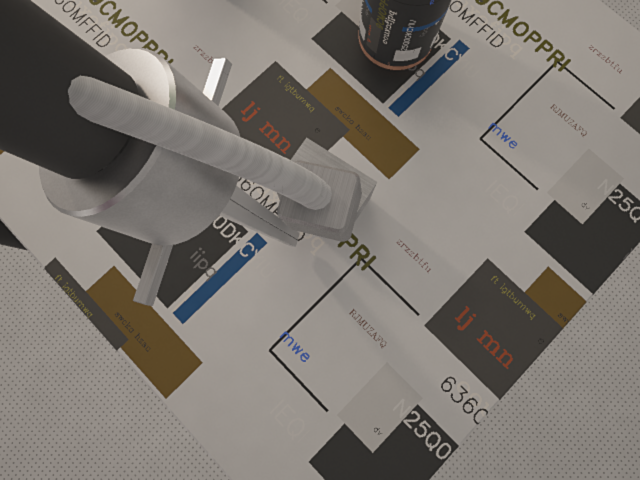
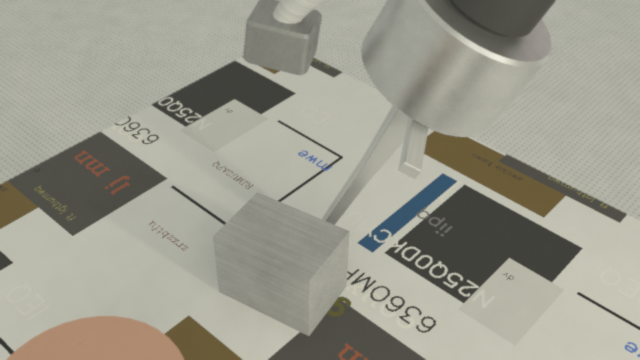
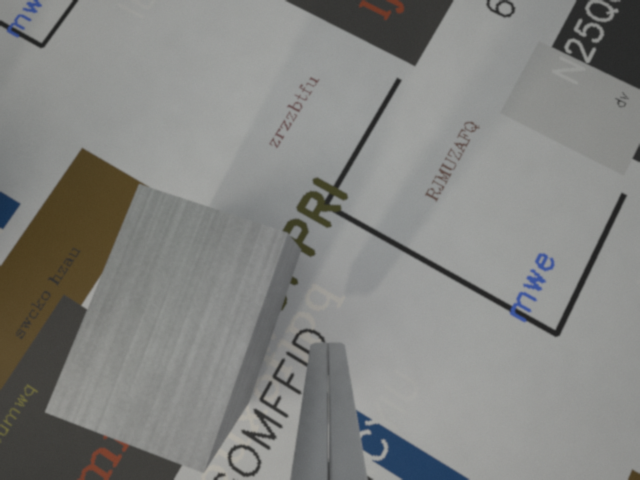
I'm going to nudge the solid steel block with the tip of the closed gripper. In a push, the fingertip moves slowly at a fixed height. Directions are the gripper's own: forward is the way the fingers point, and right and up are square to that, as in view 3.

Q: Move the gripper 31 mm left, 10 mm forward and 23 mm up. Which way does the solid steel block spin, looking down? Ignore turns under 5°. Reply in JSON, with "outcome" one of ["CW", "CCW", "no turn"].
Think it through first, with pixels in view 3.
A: The push goes from (327, 348) to (239, 276).
In view 3, it goes mostly left.
The center of mass is at (203, 311). Projected to the push's height, it's at (215, 308).
The push's line passes above the center of mass.
Pushing left, above the center of mass, turns it counterclockwise.
Answer: {"outcome": "CCW"}
